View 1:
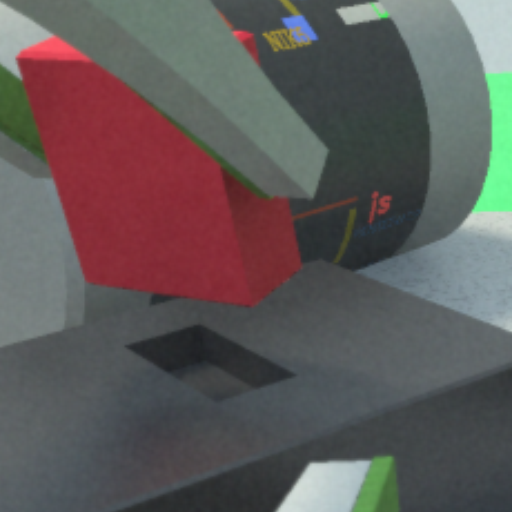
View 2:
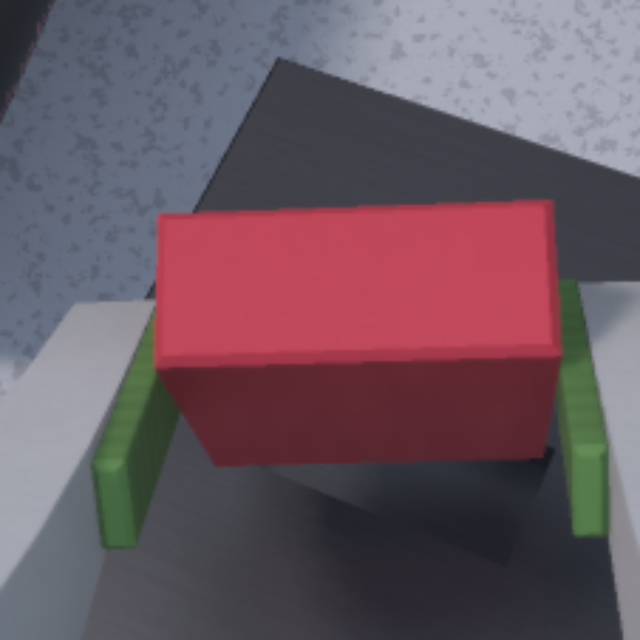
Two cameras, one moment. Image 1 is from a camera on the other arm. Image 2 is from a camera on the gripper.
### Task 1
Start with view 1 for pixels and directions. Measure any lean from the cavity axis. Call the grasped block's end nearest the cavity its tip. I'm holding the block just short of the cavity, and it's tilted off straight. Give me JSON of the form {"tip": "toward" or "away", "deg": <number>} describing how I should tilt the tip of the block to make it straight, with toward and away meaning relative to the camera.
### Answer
{"tip": "toward", "deg": 7}

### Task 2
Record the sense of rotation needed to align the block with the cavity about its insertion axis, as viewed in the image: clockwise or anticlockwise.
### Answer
clockwise

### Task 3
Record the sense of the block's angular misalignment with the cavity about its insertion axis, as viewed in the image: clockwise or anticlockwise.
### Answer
anticlockwise

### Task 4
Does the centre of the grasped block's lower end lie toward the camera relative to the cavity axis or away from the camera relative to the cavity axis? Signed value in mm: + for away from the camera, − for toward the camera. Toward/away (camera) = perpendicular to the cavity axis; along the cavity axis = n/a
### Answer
0.0

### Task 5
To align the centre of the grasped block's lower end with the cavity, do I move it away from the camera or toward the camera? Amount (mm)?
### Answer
0.0 mm

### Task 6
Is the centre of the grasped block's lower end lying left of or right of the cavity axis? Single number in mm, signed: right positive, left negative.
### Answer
0.0

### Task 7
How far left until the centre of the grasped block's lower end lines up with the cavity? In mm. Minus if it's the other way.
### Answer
0.0

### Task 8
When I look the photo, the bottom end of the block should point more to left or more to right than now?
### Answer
left

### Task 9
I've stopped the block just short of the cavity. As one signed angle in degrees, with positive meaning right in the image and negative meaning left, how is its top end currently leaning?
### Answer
-5°
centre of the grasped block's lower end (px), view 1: (193, 279)
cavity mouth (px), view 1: (207, 360)
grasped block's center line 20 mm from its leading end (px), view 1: (152, 122)
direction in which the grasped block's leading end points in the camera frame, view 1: [0.11, 0.83, 0.54]
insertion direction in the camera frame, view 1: [0.06, 0.90, 0.42]
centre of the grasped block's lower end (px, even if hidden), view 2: (377, 399)
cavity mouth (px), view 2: (386, 449)
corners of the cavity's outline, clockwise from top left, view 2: (275, 341), (555, 449), (506, 567), (219, 450)
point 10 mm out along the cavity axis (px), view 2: (377, 403)
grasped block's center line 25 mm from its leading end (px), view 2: (358, 301)
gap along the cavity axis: 10.8 mm
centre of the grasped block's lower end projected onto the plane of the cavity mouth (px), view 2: (385, 449)
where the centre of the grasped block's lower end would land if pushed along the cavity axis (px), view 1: (207, 360)
